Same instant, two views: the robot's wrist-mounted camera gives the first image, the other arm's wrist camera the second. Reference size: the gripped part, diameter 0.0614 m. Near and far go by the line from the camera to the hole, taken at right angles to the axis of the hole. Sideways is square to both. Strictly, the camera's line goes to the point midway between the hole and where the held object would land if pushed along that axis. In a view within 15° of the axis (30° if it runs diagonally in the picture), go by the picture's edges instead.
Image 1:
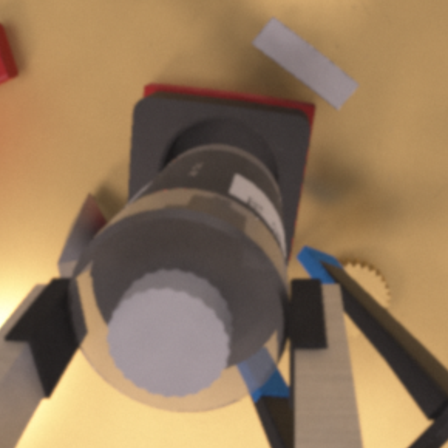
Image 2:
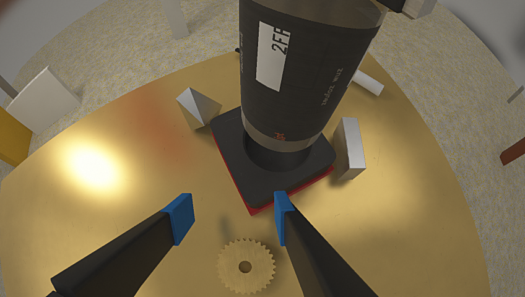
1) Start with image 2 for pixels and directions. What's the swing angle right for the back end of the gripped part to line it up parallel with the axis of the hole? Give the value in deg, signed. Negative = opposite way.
-5
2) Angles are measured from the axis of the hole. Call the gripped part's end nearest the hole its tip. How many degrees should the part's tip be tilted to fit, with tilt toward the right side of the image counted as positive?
5°
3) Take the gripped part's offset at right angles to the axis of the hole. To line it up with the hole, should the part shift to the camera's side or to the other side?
the other side
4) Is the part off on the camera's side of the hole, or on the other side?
the camera's side
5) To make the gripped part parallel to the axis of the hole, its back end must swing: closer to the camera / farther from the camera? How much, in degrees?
Closer, 1°
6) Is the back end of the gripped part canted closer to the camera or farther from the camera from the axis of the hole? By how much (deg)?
Farther, 1°
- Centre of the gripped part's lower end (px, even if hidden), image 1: (217, 208)
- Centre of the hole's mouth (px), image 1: (219, 177)
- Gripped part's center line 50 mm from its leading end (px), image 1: (204, 241)
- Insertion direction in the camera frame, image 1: [0.00, -0.44, 0.90]
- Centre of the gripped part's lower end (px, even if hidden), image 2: (282, 116)
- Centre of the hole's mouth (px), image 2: (278, 137)
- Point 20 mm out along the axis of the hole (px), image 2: (279, 126)
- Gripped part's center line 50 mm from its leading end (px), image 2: (295, 65)
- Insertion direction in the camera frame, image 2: [0.03, 0.42, 0.91]
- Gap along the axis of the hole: 44 mm
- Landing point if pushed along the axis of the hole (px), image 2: (280, 142)
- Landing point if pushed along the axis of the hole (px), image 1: (228, 181)
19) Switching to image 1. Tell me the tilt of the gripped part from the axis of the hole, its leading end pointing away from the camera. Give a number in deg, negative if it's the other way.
+5
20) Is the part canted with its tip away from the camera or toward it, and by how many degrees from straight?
Tip away from the camera, 5°
